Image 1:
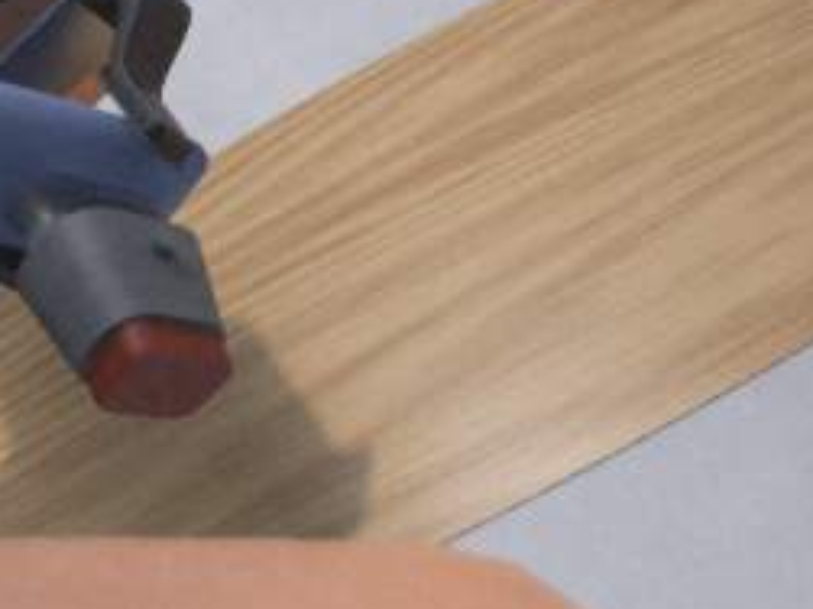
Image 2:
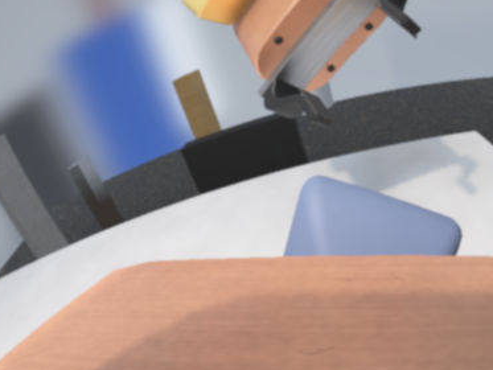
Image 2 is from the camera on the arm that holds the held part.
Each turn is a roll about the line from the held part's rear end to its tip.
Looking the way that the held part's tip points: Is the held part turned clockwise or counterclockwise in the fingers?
clockwise
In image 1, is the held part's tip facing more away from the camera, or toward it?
toward
